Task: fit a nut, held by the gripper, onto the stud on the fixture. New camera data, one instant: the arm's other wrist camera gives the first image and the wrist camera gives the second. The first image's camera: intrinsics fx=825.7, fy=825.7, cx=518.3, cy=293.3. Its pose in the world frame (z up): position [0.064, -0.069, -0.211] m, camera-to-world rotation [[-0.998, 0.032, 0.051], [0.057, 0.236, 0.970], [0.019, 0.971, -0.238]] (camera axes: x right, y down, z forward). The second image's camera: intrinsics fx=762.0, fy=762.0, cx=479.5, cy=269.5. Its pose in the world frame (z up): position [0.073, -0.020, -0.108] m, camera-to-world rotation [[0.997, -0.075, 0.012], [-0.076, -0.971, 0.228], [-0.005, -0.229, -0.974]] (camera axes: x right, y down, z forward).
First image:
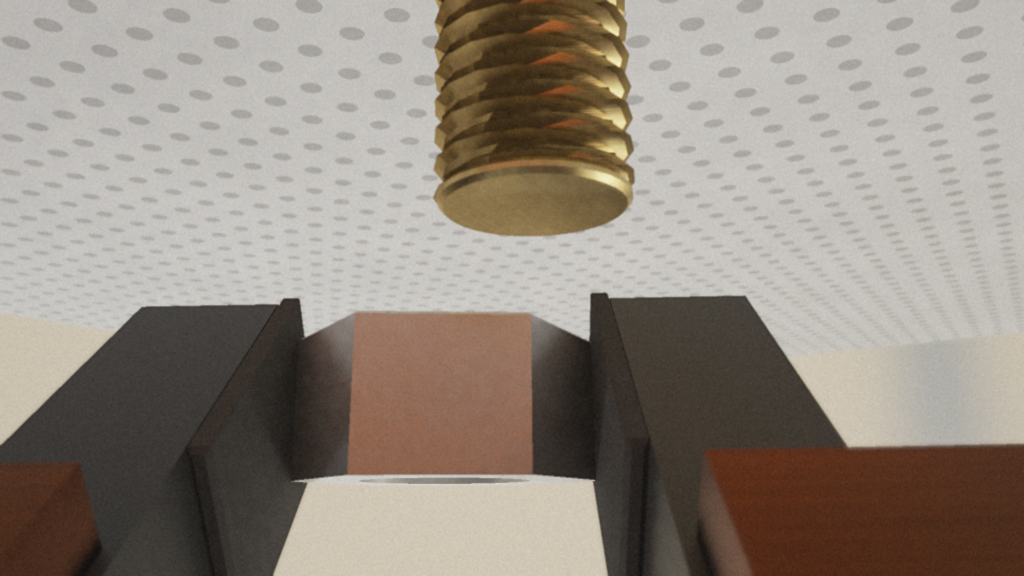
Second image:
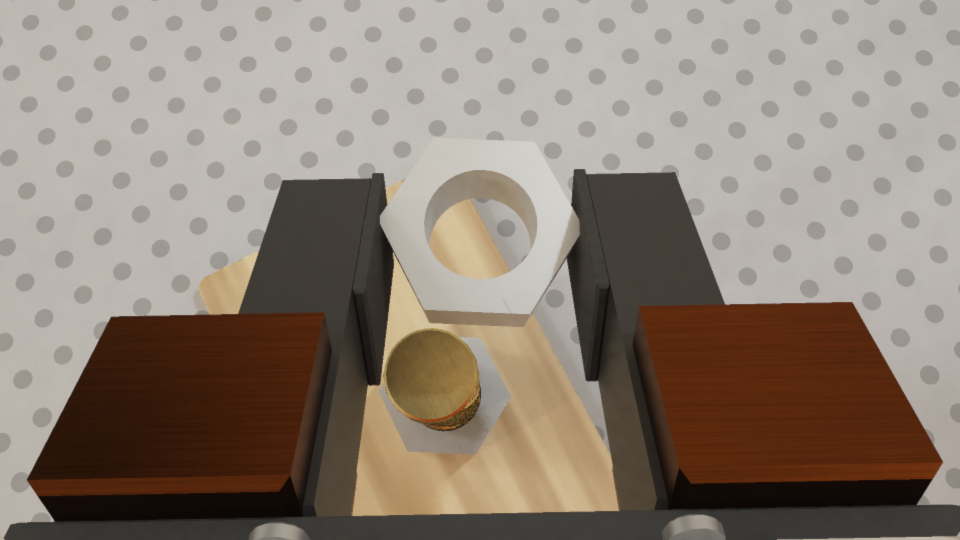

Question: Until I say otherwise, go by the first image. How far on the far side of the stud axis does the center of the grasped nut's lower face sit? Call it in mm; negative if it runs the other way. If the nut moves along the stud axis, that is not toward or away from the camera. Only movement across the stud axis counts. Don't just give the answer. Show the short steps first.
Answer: Leading end at (447, 340), stud at (535, 208)
Gap along the axis ≈ 6.7 mm
Pushed straight on, it lands at (447, 275)
Its miss has a component of 65.3 px away from the camera
Scale that way ≈ 3.27 px/mm
Offset = 65.3 / 3.27 = 20.0 mm
Final answer: 20.0
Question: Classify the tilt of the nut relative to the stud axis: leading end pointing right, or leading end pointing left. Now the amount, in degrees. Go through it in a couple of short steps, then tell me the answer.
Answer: Leading end at (447, 340)
10 mm back along its center line: (445, 442)
If it were straight, that would be at (446, 442)
The difference has a component of 1.5 px left
At about 10.4 px/mm, that's 1.5 / 10.4 = 0.1 mm
Its rear end leans asin(0.1 / 10) = 1° that way, so its leading end points right
Final answer: Right, 1°
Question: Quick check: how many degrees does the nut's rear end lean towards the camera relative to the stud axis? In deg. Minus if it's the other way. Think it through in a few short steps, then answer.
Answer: If it were straight, the nut would be seen about 79° from end-on
It's seen about 78° from end-on
Its rear end leans 79 - 78 = 1° towards the camera, so its leading end points away from the camera
Final answer: 1
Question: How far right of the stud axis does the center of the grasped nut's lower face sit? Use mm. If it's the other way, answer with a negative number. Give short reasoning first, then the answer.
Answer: Leading end at (447, 340), stud at (535, 208)
Gap along the axis ≈ 6.7 mm
Pushed straight on, it lands at (447, 275)
Its miss has a component of 87.0 px left
Scale that way ≈ 11.14 px/mm
Offset = 87.0 / 11.14 = 7.8 mm
Final answer: -7.8
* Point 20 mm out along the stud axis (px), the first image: (541, 469)
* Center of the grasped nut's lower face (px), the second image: (479, 246)
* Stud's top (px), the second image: (430, 374)
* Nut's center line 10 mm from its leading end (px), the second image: (480, 230)
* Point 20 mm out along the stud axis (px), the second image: (420, 360)
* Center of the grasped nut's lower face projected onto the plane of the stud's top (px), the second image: (480, 256)
